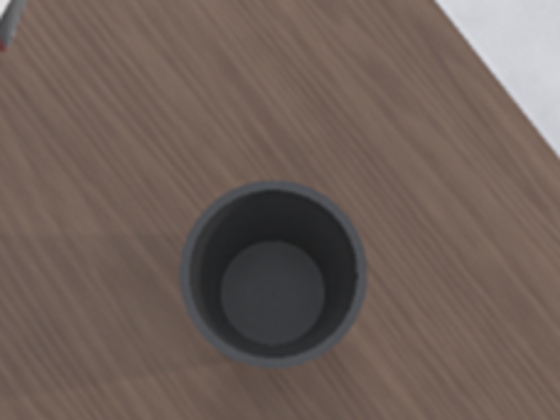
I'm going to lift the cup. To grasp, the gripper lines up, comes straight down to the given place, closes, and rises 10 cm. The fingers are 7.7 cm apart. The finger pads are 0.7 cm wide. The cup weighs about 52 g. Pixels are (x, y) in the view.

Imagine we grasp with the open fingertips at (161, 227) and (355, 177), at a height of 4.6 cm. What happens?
It slips out as the fingers close.
